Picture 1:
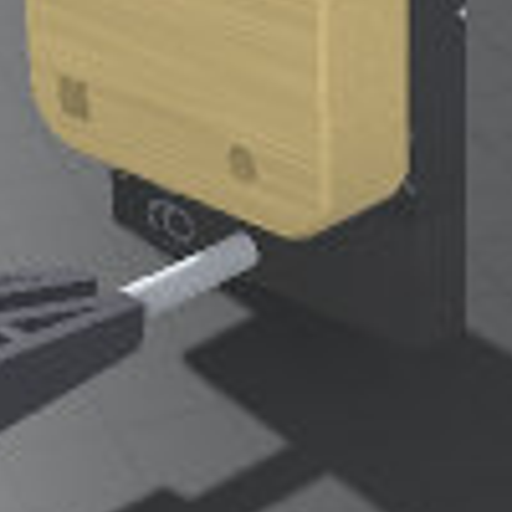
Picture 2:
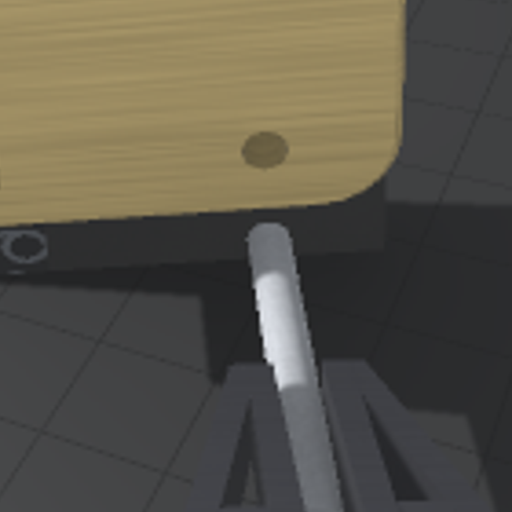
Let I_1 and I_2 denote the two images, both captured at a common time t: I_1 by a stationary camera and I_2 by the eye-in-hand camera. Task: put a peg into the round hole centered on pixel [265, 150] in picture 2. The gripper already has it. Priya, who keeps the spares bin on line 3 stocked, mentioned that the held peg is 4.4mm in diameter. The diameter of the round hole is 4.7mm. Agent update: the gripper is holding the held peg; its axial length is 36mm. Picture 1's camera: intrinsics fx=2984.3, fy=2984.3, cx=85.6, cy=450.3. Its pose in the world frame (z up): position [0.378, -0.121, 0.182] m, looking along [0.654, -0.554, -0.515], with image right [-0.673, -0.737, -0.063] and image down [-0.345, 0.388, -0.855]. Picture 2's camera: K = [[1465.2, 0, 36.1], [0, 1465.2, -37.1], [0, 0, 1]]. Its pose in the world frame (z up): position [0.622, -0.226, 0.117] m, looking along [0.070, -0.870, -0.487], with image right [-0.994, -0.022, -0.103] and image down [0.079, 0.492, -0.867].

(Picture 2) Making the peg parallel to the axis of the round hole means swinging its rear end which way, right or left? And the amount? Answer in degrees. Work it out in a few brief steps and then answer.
Leading end at (268, 238)
30 mm back along its center line: (308, 464)
If it were straight, that would be at (308, 464)
The difference has a component of 0.0 px left
At about 11.58 px/mm, that's 0.0 / 11.58 = 0.0 mm
Its rear end leans asin(0.0 / 30) = 0° that way
Answer: 0°

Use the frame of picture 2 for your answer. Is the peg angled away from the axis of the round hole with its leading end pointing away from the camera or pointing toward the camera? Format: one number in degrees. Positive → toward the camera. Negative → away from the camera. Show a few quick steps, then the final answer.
If it were straight, the peg would be seen about 41° from end-on
It's seen about 41° from end-on
Its rear end leans 41 - 41 = 0°
Answer: 0

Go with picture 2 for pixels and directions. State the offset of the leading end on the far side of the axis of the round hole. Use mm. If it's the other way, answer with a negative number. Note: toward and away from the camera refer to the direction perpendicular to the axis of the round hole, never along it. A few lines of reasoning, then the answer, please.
Picture 2: leading end at (268, 238), round hole at (265, 150)
Picture 1: leading end at (244, 249), round hole at (242, 164)
Let g be the gap along the axis, d the offset away from picture 2's camera, and s the offset to the right in picture 2
s ≈ -1.3 mm
In picture 2 it looks 9.1 mm out along the axis: 0.61 g + 0.8 d + 0.01 s = 9.1
In picture 1 it looks 9.5 mm across the axis (down is positive): 0.89 d + 0.46 s = 9.5
Solving: g = 0.1 mm, d = 11.3 mm
Answer: 11.3

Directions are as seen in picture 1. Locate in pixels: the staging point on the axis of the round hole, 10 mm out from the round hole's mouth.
(182, 193)

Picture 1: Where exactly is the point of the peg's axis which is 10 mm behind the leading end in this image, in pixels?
(185, 279)

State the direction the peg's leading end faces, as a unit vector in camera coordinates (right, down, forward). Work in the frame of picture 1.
[0.74, -0.39, 0.55]

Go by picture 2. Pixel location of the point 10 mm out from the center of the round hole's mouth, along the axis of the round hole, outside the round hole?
(277, 213)

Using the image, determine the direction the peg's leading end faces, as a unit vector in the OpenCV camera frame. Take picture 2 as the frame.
[0.02, -0.49, 0.87]

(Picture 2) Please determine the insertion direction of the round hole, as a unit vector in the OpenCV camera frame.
[0.02, -0.49, 0.87]

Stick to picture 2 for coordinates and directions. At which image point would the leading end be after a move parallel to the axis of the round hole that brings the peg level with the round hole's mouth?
(268, 237)

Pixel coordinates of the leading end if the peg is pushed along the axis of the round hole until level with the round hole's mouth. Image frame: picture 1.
(245, 249)
